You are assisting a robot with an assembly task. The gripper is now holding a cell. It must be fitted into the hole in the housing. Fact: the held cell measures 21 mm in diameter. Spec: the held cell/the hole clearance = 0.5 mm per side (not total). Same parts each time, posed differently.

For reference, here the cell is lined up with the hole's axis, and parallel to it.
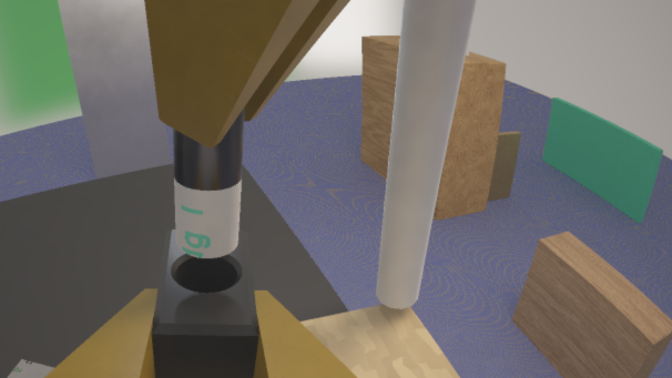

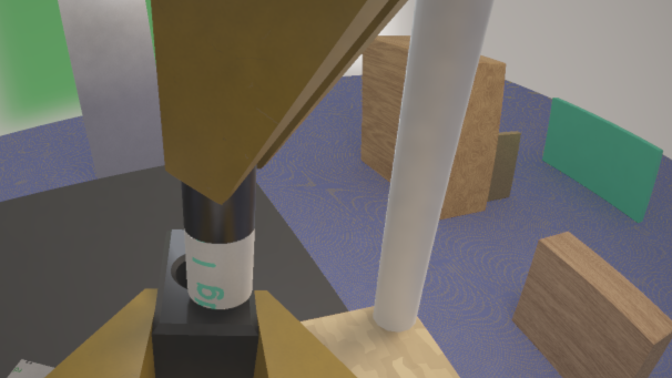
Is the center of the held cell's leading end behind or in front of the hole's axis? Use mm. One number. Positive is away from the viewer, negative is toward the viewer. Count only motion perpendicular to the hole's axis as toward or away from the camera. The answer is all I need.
-14
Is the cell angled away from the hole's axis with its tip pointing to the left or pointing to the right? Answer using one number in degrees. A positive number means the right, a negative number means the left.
+2

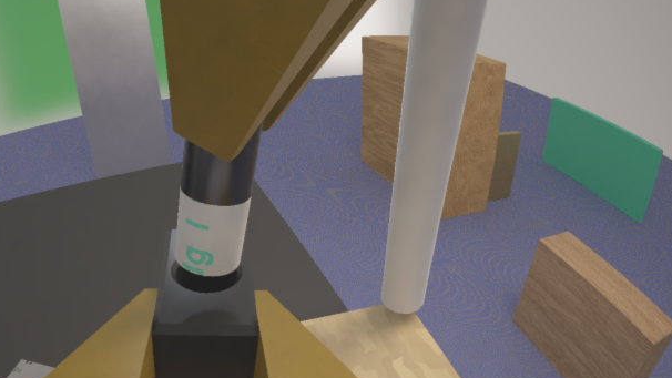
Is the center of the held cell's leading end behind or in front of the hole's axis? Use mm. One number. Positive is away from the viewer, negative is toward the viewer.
-9
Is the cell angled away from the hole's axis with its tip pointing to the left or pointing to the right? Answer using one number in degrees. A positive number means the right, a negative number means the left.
-5

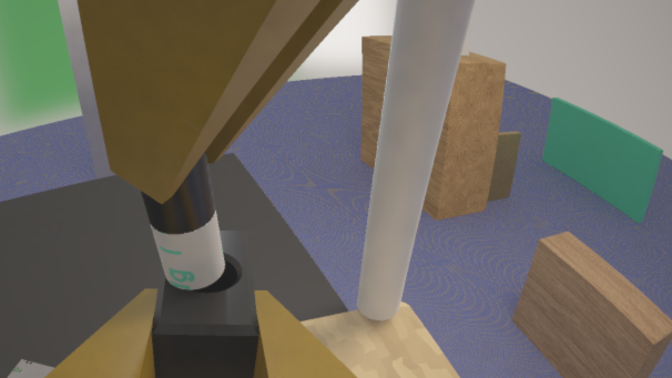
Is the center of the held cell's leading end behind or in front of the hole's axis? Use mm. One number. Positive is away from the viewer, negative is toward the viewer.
-3
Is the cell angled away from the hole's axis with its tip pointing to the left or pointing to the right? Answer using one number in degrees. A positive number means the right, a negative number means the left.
+9

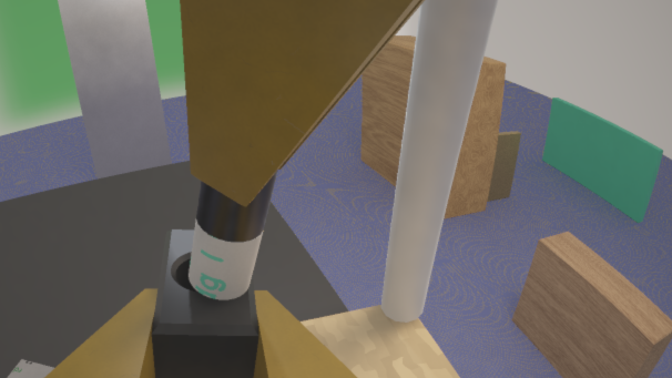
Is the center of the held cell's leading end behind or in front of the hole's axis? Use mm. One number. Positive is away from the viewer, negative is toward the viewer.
-7
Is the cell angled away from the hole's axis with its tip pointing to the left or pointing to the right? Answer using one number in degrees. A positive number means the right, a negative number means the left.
-6

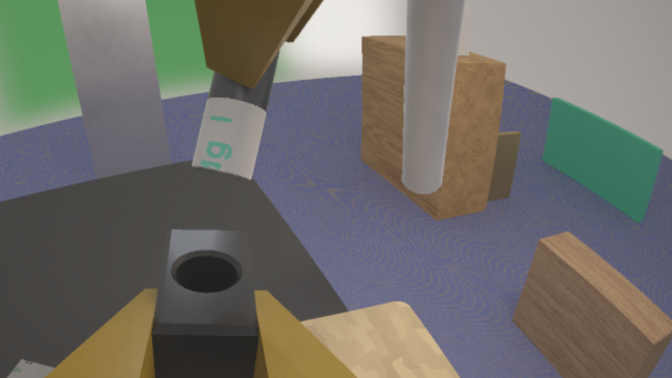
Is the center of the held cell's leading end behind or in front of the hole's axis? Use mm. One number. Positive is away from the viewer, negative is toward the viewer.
+15
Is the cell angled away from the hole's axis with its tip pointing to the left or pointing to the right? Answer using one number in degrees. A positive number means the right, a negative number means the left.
-12

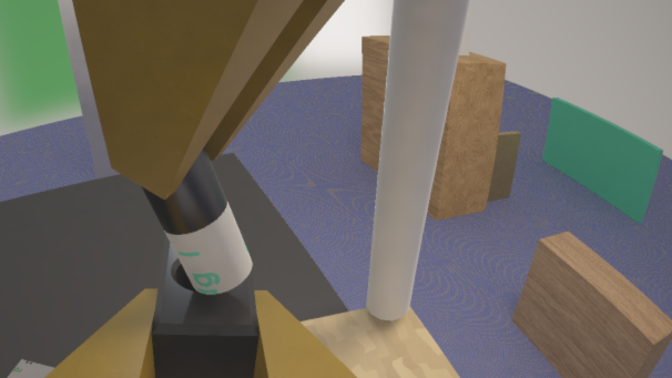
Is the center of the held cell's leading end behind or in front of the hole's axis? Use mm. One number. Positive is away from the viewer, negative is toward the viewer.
-9
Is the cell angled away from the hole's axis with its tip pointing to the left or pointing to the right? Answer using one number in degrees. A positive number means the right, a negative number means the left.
+22

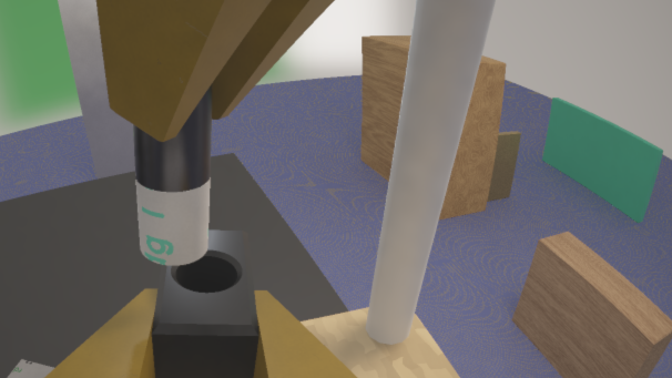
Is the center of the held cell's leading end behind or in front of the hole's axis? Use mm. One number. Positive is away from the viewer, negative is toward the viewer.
-12
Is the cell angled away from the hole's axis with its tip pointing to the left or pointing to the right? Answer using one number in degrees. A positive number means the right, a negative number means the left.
-1
